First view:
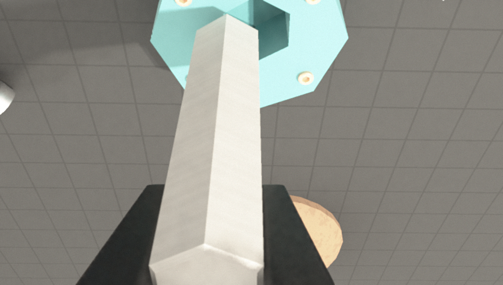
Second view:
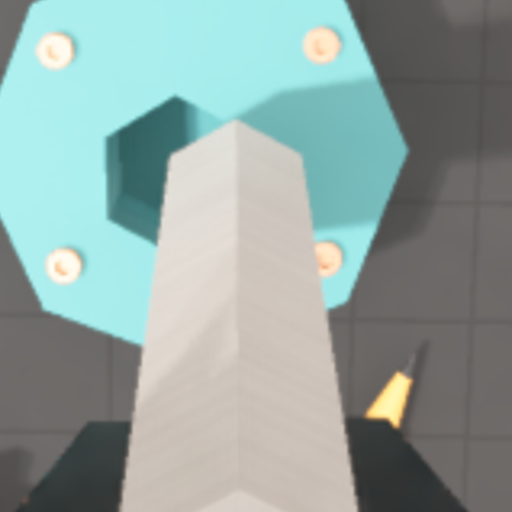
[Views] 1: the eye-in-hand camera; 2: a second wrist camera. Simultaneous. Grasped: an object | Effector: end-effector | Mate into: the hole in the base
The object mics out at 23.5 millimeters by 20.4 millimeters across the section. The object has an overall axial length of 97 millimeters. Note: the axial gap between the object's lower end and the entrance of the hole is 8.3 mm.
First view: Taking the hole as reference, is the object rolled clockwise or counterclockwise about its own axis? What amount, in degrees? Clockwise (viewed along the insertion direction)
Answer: Clockwise, 1°
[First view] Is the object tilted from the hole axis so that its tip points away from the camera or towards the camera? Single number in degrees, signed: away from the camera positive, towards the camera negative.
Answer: 10
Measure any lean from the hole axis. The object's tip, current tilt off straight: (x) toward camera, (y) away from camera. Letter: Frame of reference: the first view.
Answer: y
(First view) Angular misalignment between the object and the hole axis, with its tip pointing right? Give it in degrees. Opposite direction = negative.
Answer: 1
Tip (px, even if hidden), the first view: [227, 45]
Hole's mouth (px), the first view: [255, 31]
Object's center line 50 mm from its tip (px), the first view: [220, 134]
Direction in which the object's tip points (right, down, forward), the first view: [0.00, -0.62, 0.78]
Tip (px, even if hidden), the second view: [236, 188]
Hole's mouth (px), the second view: [177, 177]
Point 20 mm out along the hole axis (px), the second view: [170, 203]
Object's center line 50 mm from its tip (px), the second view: [237, 342]
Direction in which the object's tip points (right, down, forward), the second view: [-0.04, -0.28, 0.96]
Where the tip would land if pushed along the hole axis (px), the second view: [236, 177]
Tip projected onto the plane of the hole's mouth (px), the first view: [228, 30]
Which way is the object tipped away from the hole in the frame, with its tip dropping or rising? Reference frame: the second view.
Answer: rising
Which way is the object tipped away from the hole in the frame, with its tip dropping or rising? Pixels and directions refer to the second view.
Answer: rising
